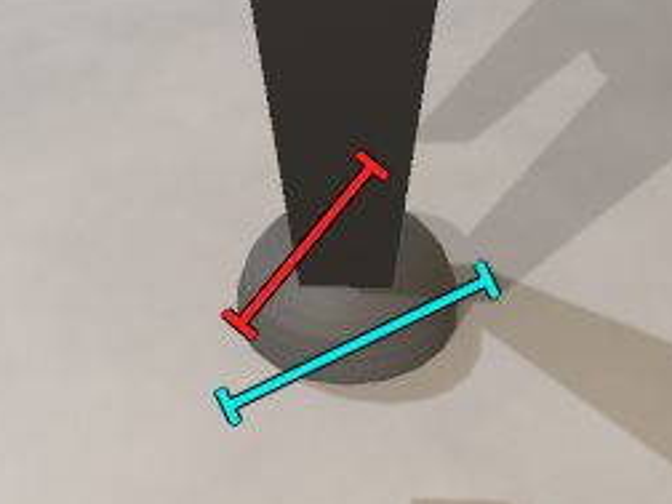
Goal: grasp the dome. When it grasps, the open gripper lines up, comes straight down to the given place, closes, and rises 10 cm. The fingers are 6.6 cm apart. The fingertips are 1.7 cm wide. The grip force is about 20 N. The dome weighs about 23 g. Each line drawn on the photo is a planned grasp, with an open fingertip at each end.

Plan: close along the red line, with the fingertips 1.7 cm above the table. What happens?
It slips out of the fingers as they lift.
